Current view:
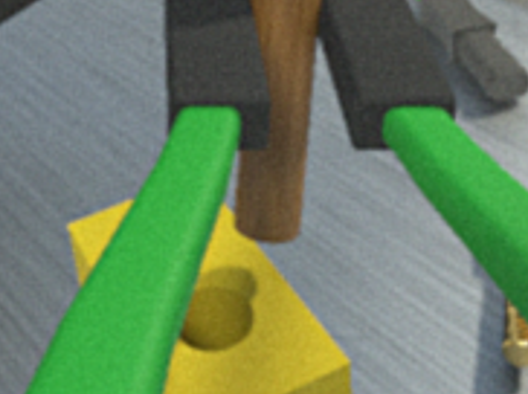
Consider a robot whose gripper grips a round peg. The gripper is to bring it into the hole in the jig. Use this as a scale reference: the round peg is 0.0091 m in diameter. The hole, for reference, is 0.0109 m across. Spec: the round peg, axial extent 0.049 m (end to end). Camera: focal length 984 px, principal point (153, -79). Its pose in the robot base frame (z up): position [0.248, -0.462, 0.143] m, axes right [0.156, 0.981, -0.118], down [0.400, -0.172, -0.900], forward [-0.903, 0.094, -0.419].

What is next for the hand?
Tilt the round peg's tail end 10° left and 14° towards the camera, pivoting on its lower end. Shift the round peg 8 mm left and 8 mm towards the camera. Then slide it straight in.

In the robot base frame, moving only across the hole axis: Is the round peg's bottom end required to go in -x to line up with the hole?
No

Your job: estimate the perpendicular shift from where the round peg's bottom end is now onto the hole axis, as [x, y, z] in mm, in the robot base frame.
[7.0, -9.7, 0.0]

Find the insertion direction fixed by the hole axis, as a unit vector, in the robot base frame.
[0.00, 0.00, -1.00]

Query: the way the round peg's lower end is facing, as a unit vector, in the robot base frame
[0.21, -0.20, -0.96]
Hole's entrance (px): (212, 317)
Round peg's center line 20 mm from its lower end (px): (278, 87)
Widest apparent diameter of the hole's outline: 83 px
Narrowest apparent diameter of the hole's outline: 65 px
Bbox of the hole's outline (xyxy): [171, 286, 253, 351]
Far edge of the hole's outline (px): (210, 286)
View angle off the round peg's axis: 62°
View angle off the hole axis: 43°
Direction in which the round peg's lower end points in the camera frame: [-0.05, 0.98, 0.19]
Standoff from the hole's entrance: 7 mm
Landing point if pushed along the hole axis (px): (270, 264)
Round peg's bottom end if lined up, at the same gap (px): (207, 279)
